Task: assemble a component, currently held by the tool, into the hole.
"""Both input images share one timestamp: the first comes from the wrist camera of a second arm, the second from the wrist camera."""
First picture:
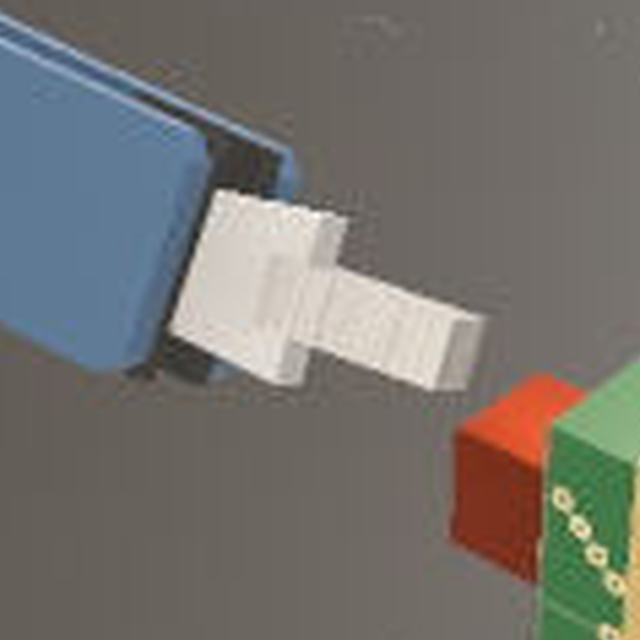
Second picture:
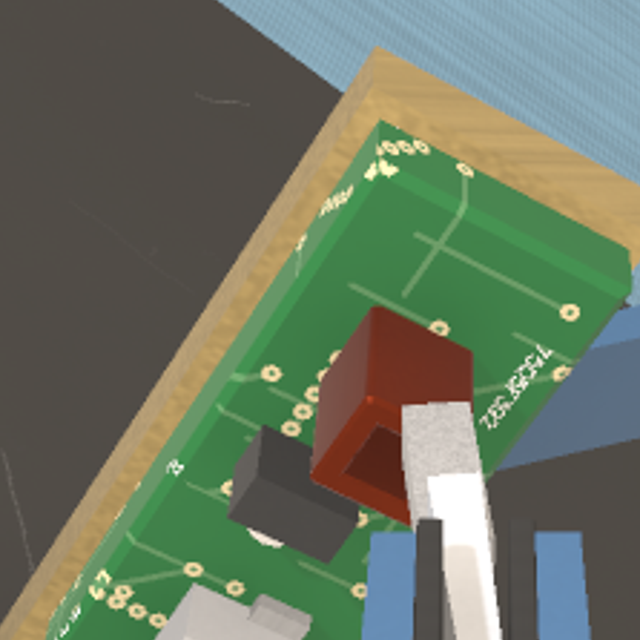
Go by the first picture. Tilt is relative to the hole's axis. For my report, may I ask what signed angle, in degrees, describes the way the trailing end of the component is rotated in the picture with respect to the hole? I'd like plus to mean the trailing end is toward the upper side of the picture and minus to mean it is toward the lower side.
-5.5°
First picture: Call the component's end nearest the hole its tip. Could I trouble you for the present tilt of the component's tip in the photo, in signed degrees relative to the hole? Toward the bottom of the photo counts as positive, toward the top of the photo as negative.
-5.5°
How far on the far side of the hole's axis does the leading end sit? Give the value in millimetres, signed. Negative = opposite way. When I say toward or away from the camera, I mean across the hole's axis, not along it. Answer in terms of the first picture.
-4.6
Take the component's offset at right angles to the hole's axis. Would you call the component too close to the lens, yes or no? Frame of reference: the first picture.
Yes
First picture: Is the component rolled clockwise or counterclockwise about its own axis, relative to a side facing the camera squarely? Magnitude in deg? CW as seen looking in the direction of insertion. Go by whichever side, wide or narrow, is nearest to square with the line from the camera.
Can't tell exactly from this view: somewhere between 22.0° clockwise and 11.0° counterclockwise. A closer look or another angle would help.
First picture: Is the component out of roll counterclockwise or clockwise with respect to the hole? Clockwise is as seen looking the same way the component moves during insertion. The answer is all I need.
Counterclockwise
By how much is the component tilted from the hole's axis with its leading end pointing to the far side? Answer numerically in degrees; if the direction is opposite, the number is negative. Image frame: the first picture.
6.2
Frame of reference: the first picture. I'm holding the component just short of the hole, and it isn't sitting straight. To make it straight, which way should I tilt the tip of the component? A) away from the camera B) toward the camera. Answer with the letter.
B
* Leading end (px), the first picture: (460, 354)
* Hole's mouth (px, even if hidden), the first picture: (493, 455)
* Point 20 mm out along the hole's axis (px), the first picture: (279, 348)
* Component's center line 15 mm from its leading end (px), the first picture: (277, 289)
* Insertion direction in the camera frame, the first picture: [0.76, 0.42, -0.49]
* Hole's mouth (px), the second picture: (391, 465)
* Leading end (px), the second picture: (435, 428)
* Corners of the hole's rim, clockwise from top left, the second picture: (378, 426), (438, 456), (403, 503), (343, 474)
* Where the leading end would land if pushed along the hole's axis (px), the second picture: (435, 403)
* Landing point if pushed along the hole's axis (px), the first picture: (496, 372)
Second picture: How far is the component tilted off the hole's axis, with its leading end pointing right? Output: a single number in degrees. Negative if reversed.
-7.3
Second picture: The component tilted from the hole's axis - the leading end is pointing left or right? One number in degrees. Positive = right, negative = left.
-7.3
